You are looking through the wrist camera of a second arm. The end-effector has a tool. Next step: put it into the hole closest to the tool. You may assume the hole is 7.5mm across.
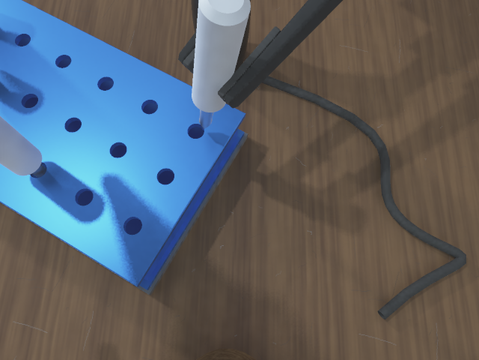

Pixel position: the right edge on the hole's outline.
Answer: [204, 129]

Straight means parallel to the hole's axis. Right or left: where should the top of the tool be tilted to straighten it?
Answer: left

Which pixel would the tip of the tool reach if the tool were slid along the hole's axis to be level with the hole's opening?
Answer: [204, 131]

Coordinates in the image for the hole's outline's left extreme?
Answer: [187, 132]

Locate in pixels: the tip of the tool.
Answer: [204, 128]

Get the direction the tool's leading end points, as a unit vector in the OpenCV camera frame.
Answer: [-0.14, 0.28, 0.95]

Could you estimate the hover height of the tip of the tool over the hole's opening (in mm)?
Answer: 3.4

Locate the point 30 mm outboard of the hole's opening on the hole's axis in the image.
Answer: [188, 95]

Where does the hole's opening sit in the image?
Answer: [195, 131]

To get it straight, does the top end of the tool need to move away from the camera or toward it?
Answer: Away

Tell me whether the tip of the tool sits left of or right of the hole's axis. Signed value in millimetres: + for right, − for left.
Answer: 3.8

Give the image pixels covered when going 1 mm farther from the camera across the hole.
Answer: 2.0

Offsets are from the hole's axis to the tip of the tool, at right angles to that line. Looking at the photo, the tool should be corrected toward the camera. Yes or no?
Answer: No

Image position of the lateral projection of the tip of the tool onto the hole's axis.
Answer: [195, 127]

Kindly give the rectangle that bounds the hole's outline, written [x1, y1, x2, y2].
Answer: [187, 123, 204, 138]

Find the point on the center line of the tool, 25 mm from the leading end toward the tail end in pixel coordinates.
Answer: [208, 102]

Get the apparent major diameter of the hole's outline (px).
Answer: 17

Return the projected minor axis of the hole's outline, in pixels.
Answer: 15

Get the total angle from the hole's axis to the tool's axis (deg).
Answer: 8
